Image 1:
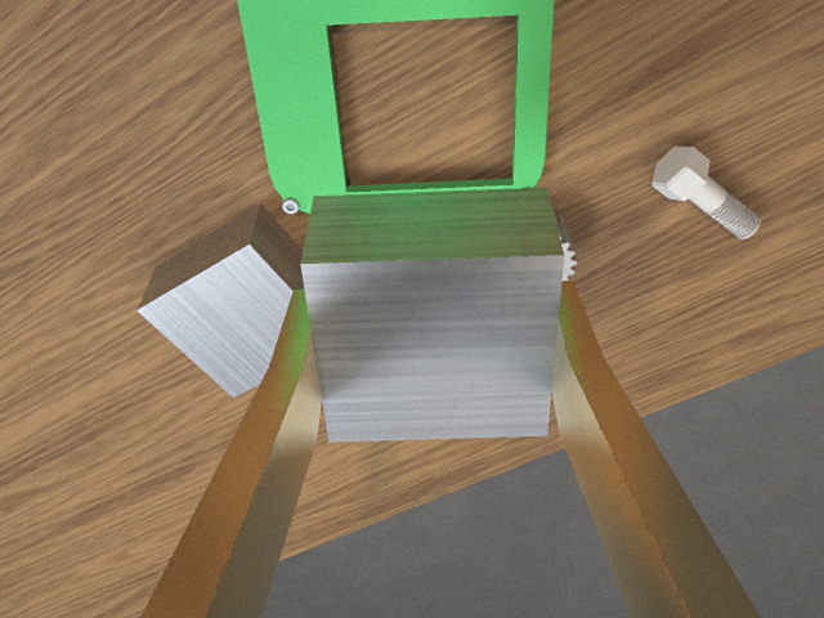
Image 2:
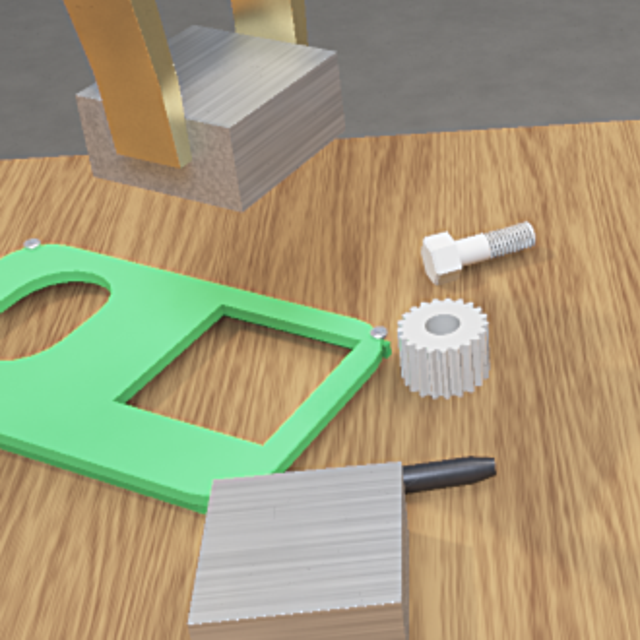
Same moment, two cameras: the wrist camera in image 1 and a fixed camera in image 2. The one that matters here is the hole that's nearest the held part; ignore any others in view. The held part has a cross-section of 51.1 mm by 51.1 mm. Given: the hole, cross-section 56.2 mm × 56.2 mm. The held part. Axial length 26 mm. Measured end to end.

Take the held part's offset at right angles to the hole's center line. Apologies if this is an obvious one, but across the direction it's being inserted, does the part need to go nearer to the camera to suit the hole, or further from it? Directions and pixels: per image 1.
nearer
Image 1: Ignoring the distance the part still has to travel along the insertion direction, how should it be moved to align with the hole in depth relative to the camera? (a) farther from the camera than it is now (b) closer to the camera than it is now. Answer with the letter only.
b
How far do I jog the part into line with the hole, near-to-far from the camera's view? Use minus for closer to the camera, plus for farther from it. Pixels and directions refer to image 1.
-7 mm
